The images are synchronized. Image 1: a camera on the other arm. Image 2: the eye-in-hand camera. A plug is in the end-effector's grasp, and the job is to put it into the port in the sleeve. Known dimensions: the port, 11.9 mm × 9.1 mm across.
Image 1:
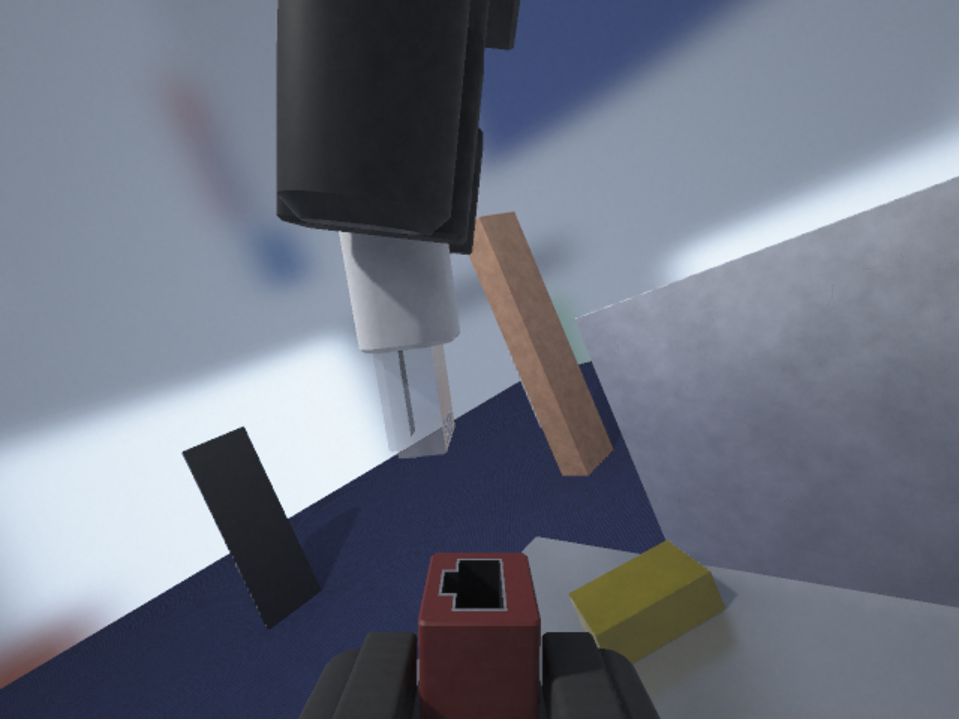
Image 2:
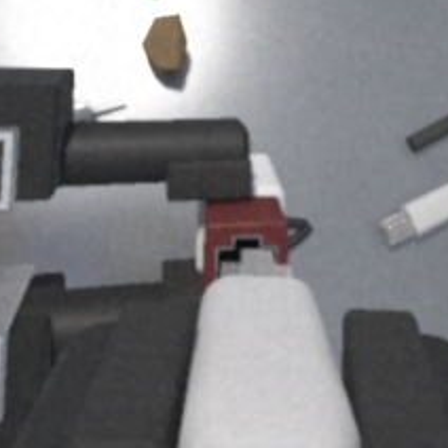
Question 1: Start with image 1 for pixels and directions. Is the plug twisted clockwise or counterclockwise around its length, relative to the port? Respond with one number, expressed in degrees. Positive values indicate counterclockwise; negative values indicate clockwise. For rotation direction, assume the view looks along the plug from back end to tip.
-2
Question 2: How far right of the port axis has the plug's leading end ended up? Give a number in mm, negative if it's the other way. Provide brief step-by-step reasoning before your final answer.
Tip at (429, 442), port at (479, 582)
Gap along the axis ≈ 22.4 mm
Pushed straight in, it lands at (431, 583)
Its miss has a component of 48.5 px left
Scale that way ≈ 6.47 px/mm
Offset = 48.5 / 6.47 = 7.5 mm
=> -7.5
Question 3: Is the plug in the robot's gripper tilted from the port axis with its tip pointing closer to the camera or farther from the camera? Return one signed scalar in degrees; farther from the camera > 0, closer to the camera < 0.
3
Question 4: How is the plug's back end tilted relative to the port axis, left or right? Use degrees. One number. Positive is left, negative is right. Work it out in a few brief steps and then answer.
Tip at (429, 442)
20 mm back along its center line: (409, 308)
If it were straight, that would be at (428, 307)
The difference has a component of 18.4 px left
At about 6.98 px/mm, that's 18.4 / 6.98 = 2.6 mm
Its back end leans asin(2.6 / 20) = 7° that way, so its tip points right
=> 7
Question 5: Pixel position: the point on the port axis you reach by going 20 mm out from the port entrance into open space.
(479, 456)
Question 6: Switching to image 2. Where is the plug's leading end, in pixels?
(255, 285)
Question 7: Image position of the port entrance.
(246, 266)
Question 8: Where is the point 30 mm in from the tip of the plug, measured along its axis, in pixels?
(262, 384)
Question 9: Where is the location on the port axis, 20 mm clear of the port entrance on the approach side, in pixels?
(255, 323)
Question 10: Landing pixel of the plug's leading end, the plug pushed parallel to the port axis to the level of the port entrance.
(245, 228)
